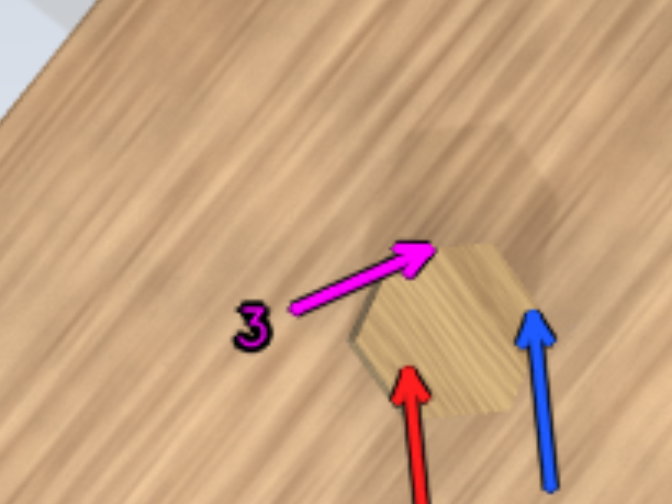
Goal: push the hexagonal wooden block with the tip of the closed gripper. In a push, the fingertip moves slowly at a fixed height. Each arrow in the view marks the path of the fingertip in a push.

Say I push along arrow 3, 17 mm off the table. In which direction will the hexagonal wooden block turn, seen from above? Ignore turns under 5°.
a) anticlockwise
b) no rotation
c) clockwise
c
